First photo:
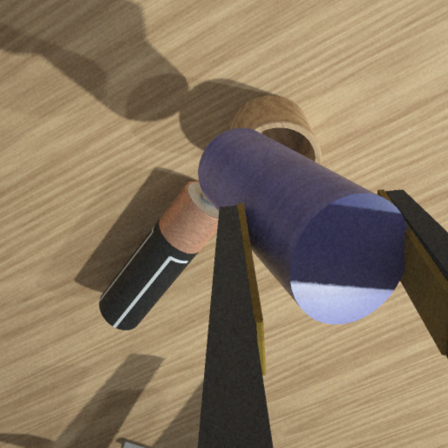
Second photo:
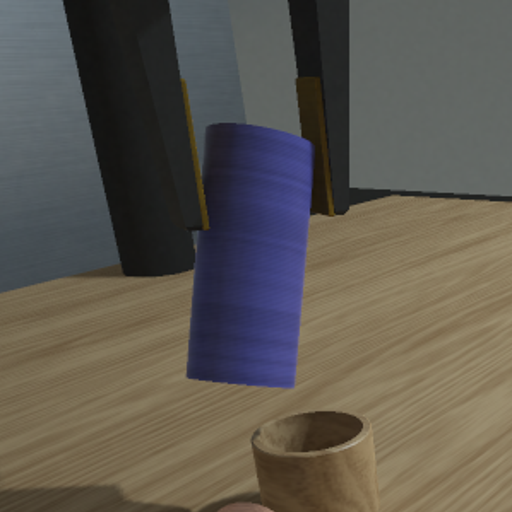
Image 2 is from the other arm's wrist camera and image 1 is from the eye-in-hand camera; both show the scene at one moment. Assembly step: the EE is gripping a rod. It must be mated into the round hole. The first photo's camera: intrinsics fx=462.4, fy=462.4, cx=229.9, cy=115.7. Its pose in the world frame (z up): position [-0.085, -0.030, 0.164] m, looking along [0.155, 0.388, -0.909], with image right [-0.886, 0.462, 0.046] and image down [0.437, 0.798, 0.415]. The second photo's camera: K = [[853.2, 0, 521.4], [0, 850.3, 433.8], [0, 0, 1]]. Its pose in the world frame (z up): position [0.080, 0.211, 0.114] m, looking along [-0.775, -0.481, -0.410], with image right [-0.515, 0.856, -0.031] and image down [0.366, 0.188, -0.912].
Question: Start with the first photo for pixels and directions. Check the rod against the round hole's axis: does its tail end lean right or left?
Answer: Right
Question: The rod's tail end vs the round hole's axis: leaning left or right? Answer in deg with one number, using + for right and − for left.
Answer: +19
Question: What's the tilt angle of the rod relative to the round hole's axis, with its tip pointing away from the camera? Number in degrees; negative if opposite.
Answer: +10
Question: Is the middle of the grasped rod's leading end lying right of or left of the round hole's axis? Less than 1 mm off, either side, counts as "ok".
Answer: Left
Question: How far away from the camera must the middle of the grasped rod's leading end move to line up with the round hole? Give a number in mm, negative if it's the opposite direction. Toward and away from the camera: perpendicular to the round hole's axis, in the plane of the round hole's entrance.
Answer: +9.2
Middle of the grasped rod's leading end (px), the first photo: (238, 169)
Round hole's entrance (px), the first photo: (277, 162)
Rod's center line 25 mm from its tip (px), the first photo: (272, 195)
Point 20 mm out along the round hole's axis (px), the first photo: (286, 194)
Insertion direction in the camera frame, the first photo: [-0.05, -0.42, 0.91]
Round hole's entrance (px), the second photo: (311, 430)
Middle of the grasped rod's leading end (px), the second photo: (241, 382)
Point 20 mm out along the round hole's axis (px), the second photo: (301, 359)
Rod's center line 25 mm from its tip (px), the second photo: (249, 285)
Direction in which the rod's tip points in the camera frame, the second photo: [-0.10, 0.99, 0.07]
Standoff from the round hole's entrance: 15.0 mm
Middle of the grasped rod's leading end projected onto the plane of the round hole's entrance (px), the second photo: (250, 435)
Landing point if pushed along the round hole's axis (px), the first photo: (236, 146)
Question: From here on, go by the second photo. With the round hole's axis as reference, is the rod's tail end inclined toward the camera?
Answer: No
